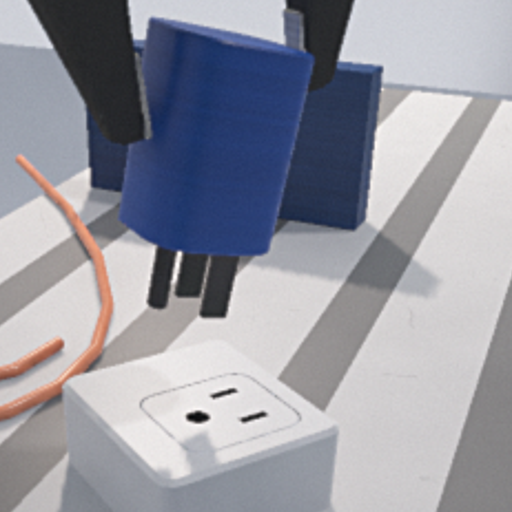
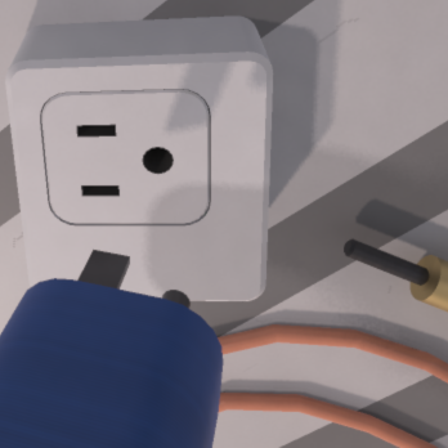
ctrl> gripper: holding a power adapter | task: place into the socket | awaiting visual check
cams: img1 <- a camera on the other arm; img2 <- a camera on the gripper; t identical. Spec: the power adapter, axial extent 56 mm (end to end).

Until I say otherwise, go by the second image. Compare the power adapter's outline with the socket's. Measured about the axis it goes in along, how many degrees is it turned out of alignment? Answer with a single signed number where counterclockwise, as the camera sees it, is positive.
-4 degrees
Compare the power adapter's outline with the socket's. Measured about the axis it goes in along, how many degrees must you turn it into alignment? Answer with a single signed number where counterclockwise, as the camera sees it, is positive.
+4 degrees
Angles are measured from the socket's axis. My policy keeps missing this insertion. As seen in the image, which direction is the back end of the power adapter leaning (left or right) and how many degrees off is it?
Left, 12 degrees
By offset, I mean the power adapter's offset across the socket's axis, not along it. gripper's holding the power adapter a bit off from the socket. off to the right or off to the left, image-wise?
to the right
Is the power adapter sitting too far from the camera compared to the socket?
Yes
